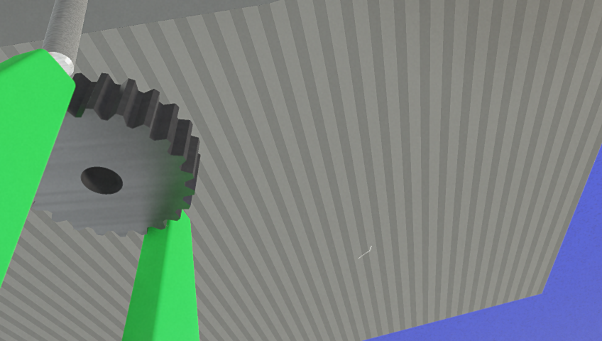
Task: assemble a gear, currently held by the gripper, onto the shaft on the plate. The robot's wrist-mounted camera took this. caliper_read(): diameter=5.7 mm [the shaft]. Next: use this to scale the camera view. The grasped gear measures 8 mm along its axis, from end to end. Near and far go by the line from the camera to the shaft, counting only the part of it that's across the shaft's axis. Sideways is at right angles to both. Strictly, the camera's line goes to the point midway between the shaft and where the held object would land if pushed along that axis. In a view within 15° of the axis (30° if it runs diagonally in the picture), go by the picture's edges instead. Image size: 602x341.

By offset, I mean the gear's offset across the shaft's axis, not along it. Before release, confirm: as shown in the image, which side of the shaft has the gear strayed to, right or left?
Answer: Right
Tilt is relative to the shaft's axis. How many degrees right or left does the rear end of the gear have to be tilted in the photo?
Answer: 8.9° right.
